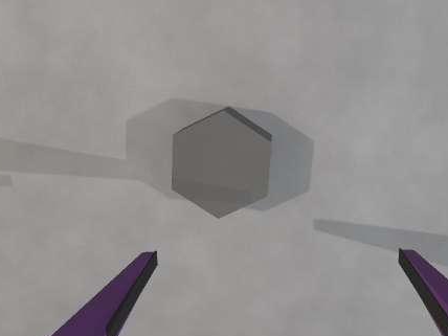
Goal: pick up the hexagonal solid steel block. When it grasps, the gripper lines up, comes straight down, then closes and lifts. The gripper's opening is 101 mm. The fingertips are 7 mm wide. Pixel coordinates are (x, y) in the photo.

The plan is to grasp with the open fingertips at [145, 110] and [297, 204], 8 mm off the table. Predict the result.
It's held firmly, and lifts cleanly.
